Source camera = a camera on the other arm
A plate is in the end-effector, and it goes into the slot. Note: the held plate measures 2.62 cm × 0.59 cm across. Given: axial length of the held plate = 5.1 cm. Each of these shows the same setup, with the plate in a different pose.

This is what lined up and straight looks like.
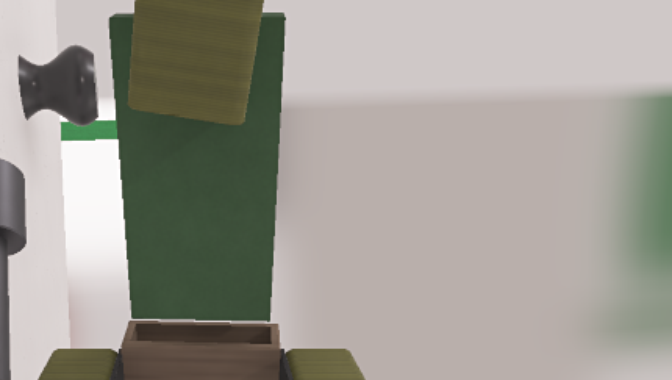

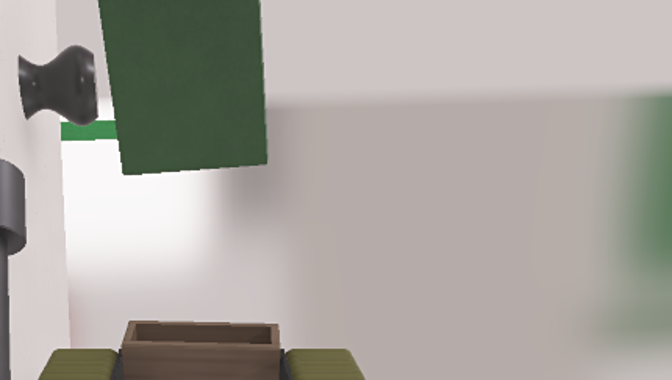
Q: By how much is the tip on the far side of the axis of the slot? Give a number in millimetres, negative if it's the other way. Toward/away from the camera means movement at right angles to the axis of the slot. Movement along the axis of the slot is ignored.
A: 9
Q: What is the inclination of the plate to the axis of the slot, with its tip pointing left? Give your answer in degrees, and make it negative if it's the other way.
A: -5

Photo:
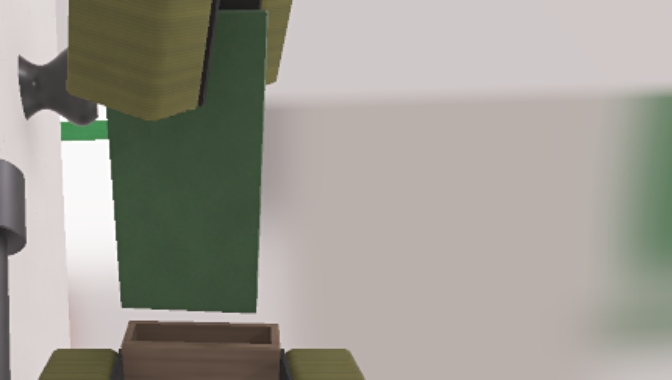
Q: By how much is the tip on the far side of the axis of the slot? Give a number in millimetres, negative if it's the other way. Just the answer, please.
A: 4
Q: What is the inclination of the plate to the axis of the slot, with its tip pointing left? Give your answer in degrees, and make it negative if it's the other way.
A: 0

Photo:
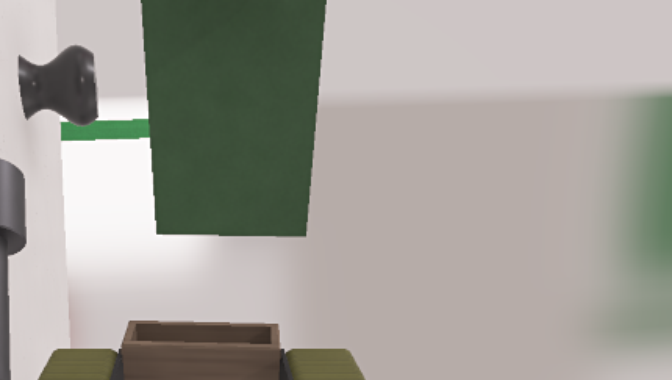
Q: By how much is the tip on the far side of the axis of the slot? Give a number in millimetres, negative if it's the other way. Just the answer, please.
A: 0
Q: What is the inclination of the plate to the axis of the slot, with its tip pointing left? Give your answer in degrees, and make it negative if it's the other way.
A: 0

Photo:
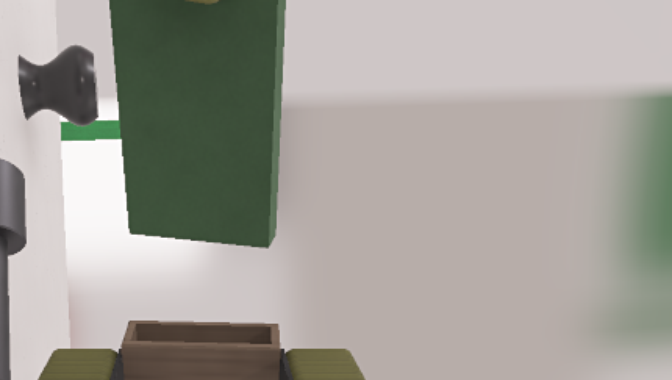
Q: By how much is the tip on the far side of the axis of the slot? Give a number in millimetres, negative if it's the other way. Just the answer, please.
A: 2
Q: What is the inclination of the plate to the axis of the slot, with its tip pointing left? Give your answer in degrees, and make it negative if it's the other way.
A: -1
